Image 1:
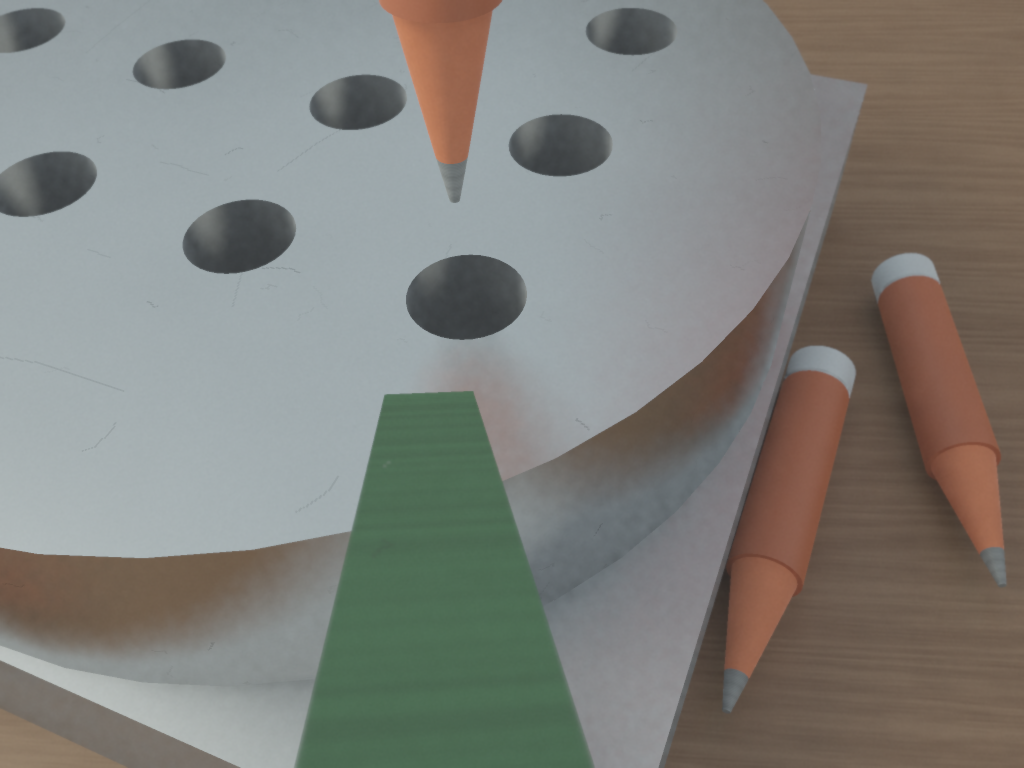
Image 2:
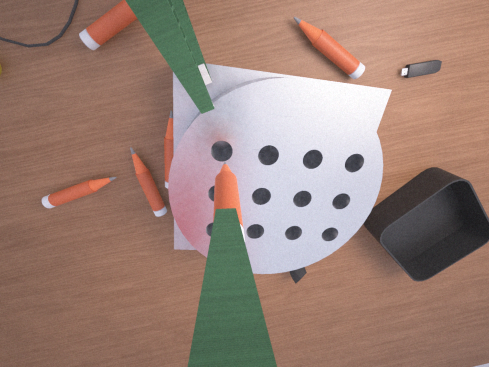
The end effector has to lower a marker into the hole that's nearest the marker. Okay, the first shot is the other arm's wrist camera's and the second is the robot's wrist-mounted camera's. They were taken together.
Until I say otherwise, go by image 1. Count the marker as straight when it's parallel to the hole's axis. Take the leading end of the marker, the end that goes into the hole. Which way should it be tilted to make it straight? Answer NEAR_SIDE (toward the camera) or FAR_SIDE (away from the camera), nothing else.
FAR_SIDE
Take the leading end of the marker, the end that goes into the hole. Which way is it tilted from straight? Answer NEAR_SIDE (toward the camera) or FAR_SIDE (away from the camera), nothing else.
NEAR_SIDE
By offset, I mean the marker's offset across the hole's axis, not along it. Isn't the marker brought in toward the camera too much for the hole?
No
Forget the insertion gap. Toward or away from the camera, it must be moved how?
Toward the camera
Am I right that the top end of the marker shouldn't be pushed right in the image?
Yes
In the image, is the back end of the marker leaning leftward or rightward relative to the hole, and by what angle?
Rightward, 2°
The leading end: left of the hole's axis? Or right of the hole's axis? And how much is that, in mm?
0 mm
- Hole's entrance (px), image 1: (466, 295)
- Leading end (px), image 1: (454, 199)
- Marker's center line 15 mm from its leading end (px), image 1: (449, 114)
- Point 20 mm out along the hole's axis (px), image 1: (456, 199)
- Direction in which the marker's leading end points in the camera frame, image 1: [0.01, 0.70, 0.71]
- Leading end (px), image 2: (225, 162)
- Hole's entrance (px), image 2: (221, 151)
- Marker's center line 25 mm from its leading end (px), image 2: (225, 176)
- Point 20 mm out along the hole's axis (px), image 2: (222, 158)
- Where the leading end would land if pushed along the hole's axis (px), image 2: (224, 157)
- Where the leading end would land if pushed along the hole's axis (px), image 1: (462, 270)
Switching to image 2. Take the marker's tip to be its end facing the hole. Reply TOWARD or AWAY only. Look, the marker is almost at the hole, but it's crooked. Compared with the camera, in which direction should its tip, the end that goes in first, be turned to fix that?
AWAY
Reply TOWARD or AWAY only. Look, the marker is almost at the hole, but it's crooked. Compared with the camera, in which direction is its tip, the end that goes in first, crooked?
TOWARD
